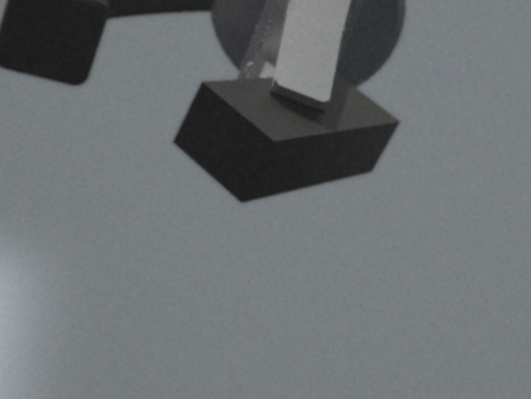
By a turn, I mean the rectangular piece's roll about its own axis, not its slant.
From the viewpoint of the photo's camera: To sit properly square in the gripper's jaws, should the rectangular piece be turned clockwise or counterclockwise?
counterclockwise
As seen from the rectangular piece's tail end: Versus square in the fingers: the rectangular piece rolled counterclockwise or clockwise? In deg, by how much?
counterclockwise, 5°
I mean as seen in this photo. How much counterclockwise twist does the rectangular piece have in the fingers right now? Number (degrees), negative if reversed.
-5
